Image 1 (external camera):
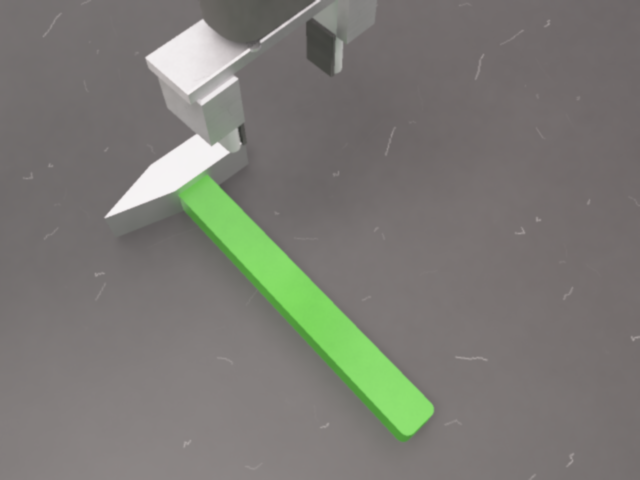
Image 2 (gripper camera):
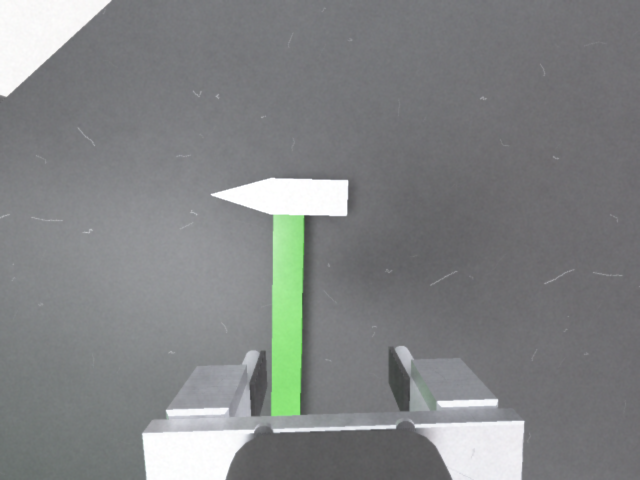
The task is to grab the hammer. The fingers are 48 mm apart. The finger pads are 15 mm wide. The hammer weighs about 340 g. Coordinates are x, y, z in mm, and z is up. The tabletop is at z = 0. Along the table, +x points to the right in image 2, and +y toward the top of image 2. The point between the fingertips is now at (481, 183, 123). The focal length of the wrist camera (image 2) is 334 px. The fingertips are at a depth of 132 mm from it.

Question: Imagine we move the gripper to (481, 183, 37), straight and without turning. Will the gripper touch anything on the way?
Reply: No.

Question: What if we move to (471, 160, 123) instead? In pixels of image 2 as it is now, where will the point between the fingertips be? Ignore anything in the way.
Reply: (302, 419)
